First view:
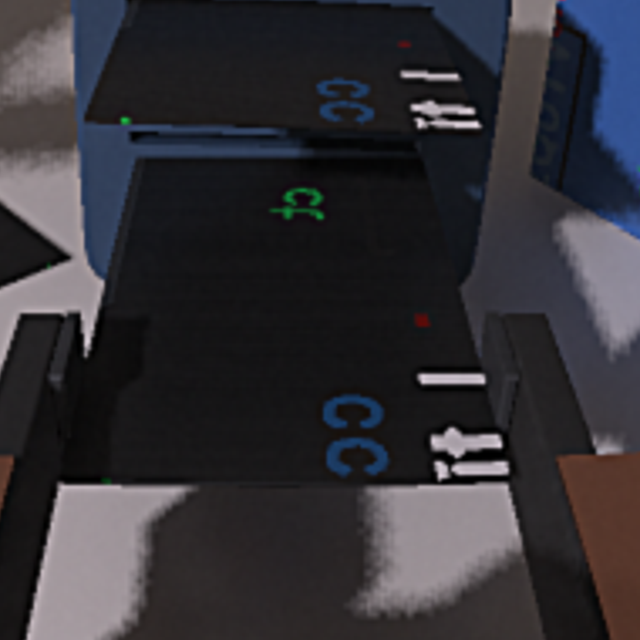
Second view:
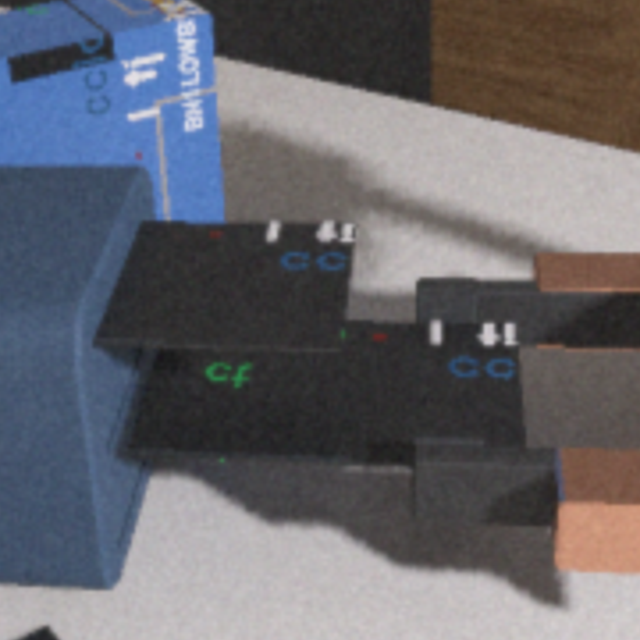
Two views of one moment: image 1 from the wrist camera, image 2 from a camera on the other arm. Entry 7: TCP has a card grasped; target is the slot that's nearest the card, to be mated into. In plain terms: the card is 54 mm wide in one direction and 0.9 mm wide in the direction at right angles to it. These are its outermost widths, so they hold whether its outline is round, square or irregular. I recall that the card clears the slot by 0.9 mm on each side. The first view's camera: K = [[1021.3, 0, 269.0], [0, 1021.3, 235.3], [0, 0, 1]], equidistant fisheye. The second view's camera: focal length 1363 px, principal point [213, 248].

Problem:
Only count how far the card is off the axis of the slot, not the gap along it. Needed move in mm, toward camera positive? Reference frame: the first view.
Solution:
1.5 mm
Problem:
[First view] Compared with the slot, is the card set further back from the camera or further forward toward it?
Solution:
Further back
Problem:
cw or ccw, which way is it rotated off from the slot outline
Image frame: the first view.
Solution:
ccw
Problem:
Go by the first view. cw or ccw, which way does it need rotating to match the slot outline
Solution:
cw
